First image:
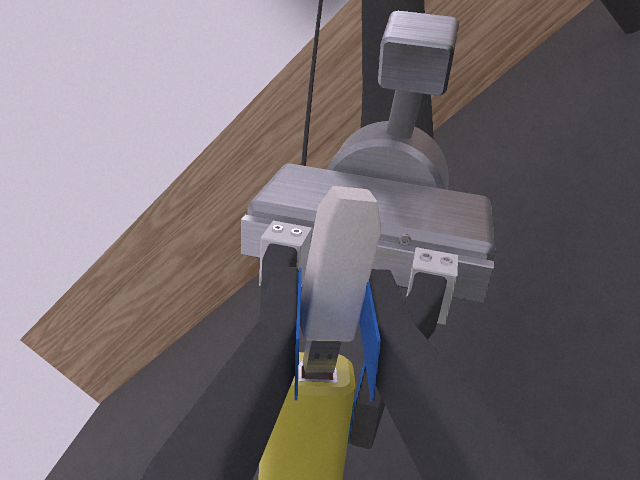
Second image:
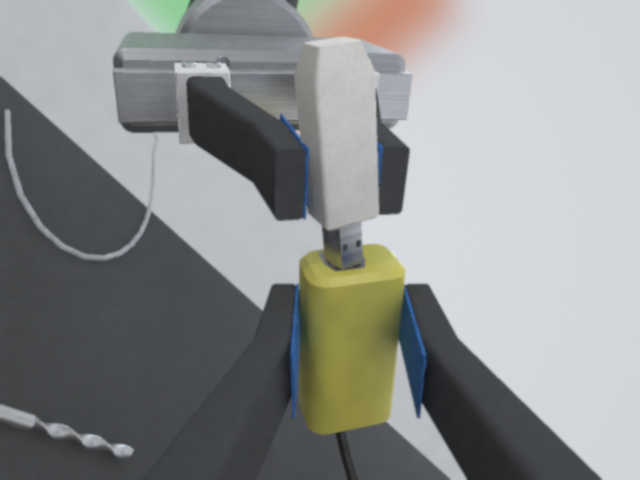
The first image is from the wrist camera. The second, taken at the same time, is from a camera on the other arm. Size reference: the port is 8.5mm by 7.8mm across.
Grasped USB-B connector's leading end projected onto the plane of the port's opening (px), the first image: (316, 366)
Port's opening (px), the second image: (343, 260)
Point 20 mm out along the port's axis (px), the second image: (346, 183)
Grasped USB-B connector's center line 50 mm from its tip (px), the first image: (354, 194)
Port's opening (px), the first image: (317, 369)
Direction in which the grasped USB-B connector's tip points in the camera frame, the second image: [0.08, 0.88, 0.47]

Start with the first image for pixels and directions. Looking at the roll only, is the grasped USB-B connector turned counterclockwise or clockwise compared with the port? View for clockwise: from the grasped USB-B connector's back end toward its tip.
Counterclockwise

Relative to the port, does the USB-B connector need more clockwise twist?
Yes.
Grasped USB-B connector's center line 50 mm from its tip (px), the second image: (331, 43)
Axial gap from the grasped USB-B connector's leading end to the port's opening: 0.7 mm
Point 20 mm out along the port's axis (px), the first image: (323, 307)

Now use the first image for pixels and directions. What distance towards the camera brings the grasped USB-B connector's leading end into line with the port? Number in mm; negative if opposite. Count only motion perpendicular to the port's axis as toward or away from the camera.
1.3

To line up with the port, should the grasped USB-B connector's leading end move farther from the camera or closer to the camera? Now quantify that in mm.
Closer, 1.3 mm
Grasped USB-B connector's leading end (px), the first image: (316, 364)
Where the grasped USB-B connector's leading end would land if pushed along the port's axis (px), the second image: (345, 262)
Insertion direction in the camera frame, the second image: [-0.01, 0.89, 0.45]

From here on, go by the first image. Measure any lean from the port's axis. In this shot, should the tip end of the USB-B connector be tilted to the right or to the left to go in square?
It should be tilted to the right.

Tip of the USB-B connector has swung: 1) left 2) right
1
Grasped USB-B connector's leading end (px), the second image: (345, 259)

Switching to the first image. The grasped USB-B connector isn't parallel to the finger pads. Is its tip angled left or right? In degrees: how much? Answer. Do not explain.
Left, 8 degrees

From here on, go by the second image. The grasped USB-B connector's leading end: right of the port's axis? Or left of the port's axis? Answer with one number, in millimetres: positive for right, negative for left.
0.5
